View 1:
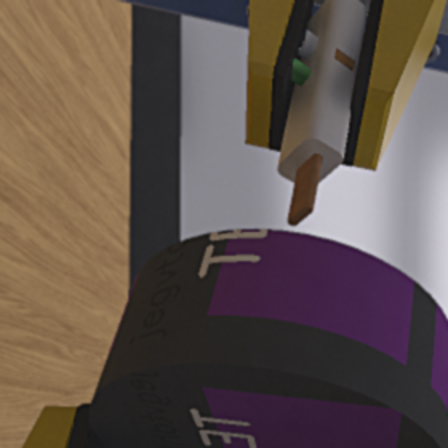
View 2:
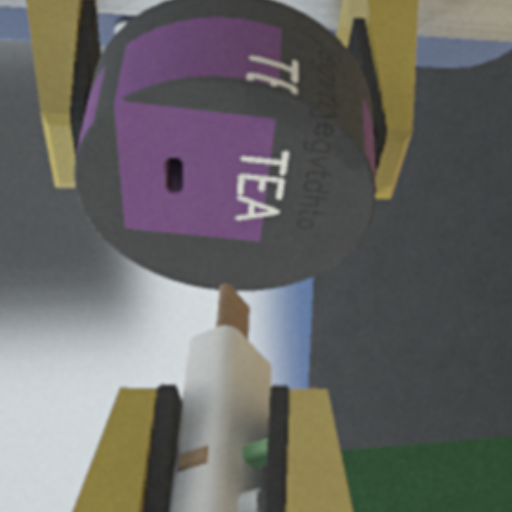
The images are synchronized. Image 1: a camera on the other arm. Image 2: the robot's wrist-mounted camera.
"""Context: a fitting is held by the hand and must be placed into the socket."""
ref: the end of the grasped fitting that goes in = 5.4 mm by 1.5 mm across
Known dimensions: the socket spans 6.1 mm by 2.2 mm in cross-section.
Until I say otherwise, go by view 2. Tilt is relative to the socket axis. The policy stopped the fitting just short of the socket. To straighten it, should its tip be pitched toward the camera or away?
Its tip should be pitched toward the camera.
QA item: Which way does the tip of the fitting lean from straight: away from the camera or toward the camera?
The tip leans 6° away from the camera.
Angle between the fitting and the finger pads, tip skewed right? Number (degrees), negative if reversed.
-1
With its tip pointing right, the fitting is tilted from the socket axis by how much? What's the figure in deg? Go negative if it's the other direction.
0
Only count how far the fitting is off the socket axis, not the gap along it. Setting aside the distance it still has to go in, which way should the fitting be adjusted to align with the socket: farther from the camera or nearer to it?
Nearer
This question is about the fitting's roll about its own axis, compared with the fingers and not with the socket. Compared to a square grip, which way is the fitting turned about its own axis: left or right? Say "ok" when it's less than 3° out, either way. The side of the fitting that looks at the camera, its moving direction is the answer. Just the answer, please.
left
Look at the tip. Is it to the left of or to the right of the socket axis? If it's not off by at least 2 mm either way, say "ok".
right
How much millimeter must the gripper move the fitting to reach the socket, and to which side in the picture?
8.6 mm to the left
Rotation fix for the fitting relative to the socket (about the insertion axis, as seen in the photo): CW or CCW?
CW
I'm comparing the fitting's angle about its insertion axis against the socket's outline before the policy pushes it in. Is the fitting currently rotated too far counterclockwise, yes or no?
Yes.
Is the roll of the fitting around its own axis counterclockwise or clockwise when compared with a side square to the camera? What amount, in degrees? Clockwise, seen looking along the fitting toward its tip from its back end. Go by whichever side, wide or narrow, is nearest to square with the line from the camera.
counterclockwise, 36°
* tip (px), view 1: (299, 216)
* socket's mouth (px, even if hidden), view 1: (348, 326)
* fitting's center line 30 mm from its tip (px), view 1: (330, 53)
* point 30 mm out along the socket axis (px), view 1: (375, 149)
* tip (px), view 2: (234, 297)
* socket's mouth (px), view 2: (174, 176)
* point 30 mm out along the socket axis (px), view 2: (147, 381)
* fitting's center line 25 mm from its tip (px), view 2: (222, 487)
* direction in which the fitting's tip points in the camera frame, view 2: [-0.01, -0.79, 0.62]
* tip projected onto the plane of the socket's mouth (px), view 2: (242, 189)
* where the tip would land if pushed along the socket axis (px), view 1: (276, 323)
